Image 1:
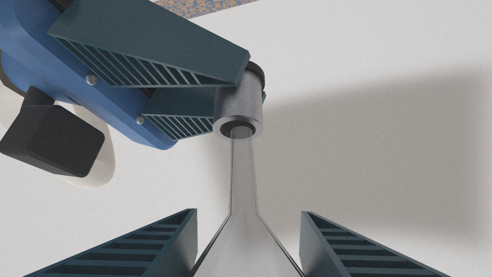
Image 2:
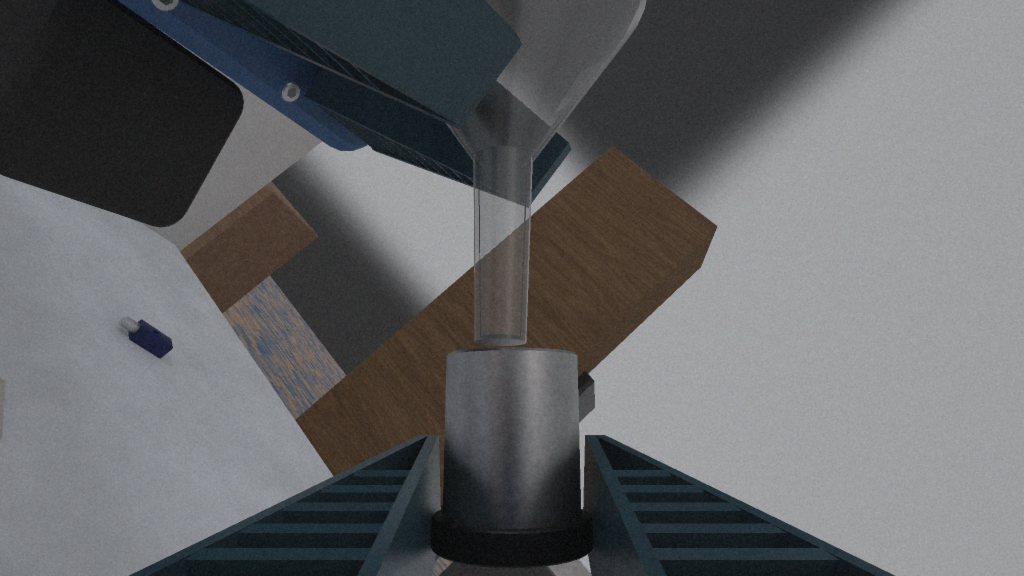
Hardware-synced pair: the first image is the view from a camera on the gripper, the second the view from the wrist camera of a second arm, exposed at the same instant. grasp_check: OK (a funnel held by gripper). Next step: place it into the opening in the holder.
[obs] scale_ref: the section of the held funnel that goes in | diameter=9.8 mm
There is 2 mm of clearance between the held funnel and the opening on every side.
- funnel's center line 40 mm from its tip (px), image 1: x=244, y=248
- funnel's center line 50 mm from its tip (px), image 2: x=504, y=57
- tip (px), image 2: x=500, y=342
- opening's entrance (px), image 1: x=237, y=130
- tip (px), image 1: x=241, y=131
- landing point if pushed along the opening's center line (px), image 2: x=500, y=355
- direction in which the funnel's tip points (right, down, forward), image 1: [-0.03, -0.87, 0.49]
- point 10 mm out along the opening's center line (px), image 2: x=511, y=287
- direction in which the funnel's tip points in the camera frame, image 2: [-0.01, 0.97, -0.24]
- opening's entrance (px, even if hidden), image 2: x=511, y=354
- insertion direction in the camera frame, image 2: [0.00, 0.98, -0.21]
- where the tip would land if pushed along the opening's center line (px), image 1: x=241, y=127
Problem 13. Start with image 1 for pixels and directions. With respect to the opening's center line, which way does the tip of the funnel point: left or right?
left
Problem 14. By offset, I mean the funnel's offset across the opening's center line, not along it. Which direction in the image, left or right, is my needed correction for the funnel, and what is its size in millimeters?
Left, 1.3 mm
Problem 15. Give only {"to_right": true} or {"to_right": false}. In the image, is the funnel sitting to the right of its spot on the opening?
{"to_right": true}
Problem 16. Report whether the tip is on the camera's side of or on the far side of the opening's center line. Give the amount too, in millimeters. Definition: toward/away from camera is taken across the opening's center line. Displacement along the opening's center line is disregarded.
camera's side, 2.3 mm
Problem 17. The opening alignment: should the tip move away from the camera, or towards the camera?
away
